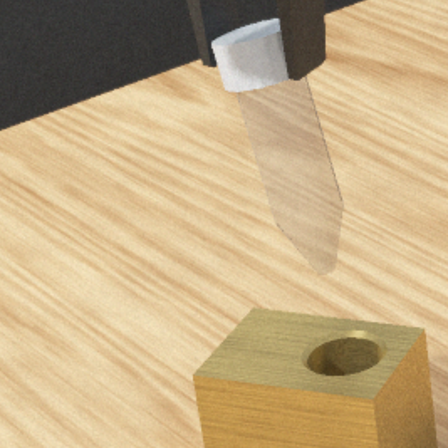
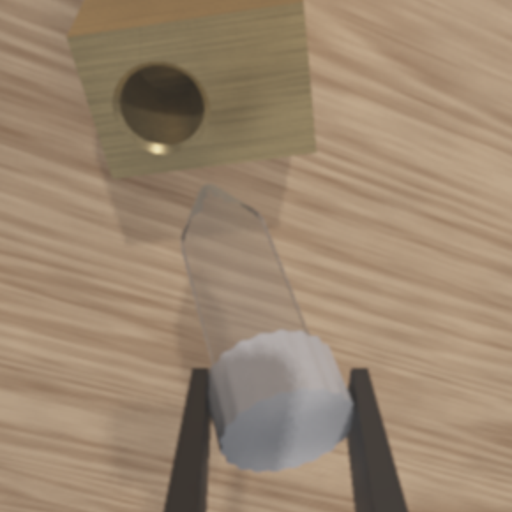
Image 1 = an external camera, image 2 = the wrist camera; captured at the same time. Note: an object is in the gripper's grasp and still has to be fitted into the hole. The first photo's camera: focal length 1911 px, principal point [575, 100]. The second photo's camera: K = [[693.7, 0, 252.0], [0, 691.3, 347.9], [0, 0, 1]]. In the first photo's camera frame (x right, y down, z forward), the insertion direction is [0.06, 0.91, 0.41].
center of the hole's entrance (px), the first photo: [344, 352]
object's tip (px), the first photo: [326, 271]
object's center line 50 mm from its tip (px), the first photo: [279, 111]
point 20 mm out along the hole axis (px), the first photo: [336, 292]
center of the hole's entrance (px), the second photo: [161, 109]
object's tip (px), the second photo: [208, 192]
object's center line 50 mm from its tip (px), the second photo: [256, 336]
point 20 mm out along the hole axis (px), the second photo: [153, 149]
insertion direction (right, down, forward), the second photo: [0.00, -0.71, 0.70]
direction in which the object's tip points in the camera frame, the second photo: [-0.23, -0.73, 0.64]
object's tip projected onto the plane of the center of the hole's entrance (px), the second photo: [211, 156]
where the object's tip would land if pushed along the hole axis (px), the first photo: [333, 322]

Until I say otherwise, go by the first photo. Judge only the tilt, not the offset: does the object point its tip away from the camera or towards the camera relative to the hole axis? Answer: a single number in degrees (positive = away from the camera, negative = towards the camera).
-11

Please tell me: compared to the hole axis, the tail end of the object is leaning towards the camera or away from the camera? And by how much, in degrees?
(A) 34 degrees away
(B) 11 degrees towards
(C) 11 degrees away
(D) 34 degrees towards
C

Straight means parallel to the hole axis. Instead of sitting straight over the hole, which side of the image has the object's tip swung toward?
Right

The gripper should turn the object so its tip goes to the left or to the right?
So the tip goes to the left.

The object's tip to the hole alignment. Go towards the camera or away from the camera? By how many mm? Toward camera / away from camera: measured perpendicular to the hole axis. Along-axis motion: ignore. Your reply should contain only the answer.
towards, 18 mm

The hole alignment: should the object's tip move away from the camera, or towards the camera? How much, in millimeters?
towards, 18 mm
